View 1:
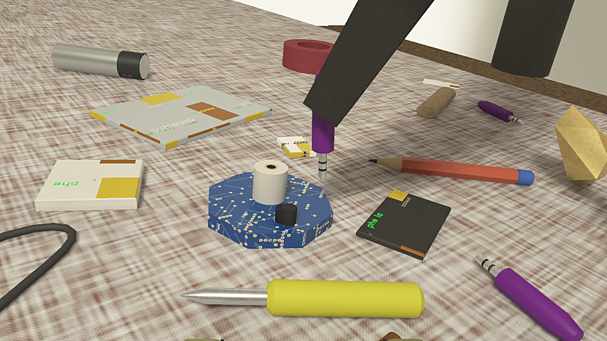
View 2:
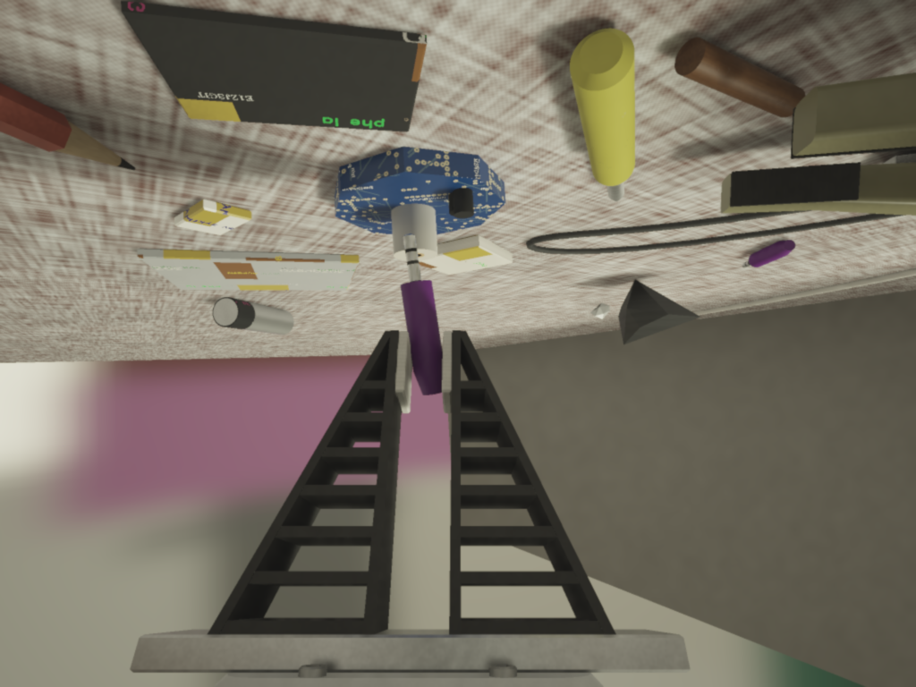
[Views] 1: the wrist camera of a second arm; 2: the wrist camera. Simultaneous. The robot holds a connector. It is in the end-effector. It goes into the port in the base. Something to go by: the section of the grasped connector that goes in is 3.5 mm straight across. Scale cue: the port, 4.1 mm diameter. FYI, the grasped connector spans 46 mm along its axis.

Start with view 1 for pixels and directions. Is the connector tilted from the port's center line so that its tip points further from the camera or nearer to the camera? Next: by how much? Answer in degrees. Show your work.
If it were straight, the connector would be seen about 64° from end-on
It's seen about 60° from end-on
Its tail end leans 64 - 60 = 4° nearer to the camera, so its tip points further from the camera
=> Further, 4°
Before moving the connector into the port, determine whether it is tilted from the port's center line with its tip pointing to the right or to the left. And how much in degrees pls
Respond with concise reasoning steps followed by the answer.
Tip at (322, 177)
20 mm back along its center line: (323, 135)
If it were straight, that would be at (328, 134)
The difference has a component of 5.2 px to the left
At about 2.45 px/mm, that's 5.2 / 2.45 = 2.1 mm
Its tail end leans asin(2.1 / 20) = 6° that way, so its tip points to the right
=> Right, 6°
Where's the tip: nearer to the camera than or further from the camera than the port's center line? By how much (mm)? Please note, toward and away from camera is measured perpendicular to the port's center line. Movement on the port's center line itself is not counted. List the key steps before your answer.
View 1: tip at (322, 177), port at (271, 166)
View 2: tip at (408, 234), port at (415, 255)
Let g be the gap along the axis, d the offset away from view 1's camera, and s the offset to the right in view 1
s ≈ 22.5 mm
In view 1 it looks -2.9 mm out along the axis: 0.9 g + 0.43 d - 0.03 s = -2.9
In view 2 it looks -1.7 mm across the axis (right is positive): -0.95 d - 0.32 s = -1.7
Solving: g = 0.3 mm, d = -5.8 mm
=> Nearer, 5.8 mm
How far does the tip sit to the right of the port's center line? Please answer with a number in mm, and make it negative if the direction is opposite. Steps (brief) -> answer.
Tip at (322, 177), port at (271, 166)
Gap along the axis ≈ 0.3 mm
Pushed straight in, it lands at (322, 178)
Its miss has a component of 52.0 px to the right
Scale that way ≈ 2.31 px/mm
Offset = 52.0 / 2.31 = 22.5 mm
=> 22.5
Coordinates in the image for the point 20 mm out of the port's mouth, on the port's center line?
(274, 124)
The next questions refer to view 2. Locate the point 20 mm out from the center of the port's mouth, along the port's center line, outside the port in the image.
(418, 313)
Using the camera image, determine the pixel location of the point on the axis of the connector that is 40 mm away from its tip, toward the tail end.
(429, 372)
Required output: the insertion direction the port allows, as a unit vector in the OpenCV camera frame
[-0.06, -1.00, 0.06]
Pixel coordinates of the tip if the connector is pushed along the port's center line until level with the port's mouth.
(408, 233)
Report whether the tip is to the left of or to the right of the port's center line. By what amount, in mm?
Left, 1.8 mm
